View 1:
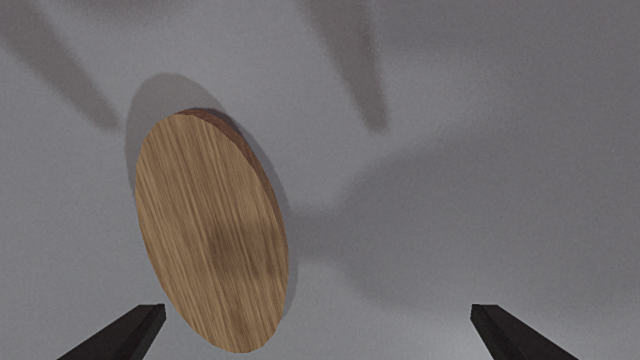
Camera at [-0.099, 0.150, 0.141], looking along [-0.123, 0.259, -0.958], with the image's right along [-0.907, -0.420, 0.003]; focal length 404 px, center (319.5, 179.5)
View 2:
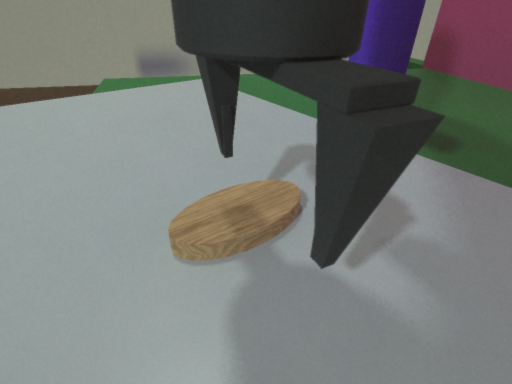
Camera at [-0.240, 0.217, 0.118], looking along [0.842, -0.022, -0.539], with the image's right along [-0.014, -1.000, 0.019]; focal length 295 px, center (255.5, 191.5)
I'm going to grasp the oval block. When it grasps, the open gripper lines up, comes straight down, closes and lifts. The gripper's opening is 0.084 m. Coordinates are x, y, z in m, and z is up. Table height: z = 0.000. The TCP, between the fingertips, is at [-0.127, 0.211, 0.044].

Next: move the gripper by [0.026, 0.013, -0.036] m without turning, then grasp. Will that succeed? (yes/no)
yes

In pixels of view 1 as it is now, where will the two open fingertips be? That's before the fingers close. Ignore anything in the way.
[122, 253] and [353, 254]

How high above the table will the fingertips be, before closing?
0.008 m

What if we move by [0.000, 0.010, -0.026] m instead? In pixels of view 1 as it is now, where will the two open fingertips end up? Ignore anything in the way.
[184, 288] and [427, 288]

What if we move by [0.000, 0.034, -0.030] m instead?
[165, 335] and [393, 335]

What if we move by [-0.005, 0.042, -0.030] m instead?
[172, 355] and [395, 355]
